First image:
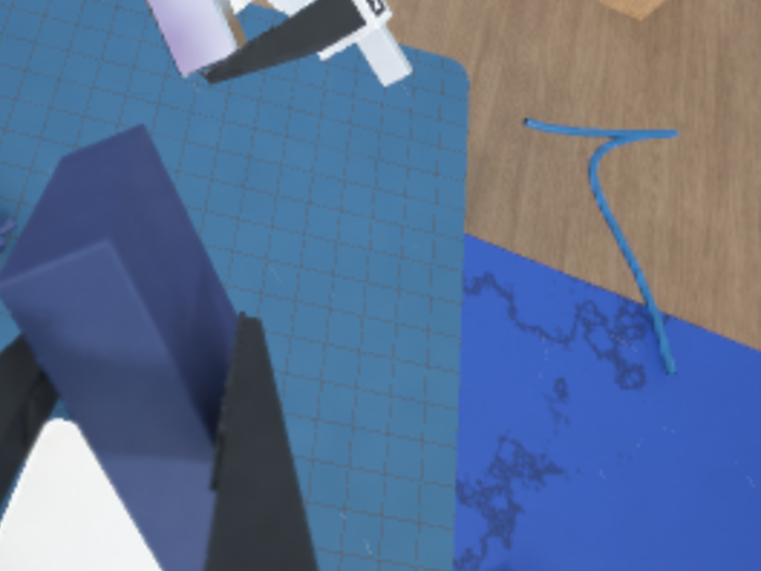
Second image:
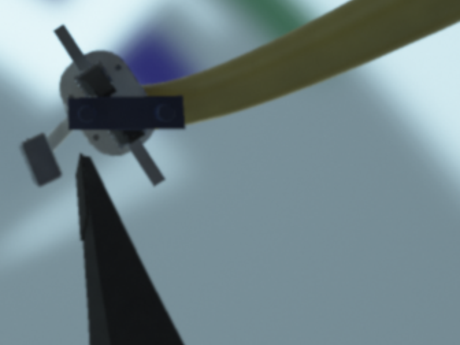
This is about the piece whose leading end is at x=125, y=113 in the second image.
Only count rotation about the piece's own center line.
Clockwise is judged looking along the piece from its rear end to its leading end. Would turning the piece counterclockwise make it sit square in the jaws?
No
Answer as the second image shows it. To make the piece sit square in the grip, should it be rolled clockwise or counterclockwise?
Counterclockwise
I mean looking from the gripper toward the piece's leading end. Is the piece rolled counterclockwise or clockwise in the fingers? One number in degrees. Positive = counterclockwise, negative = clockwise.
+31
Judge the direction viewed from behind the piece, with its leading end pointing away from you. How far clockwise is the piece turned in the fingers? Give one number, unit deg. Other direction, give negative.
-31
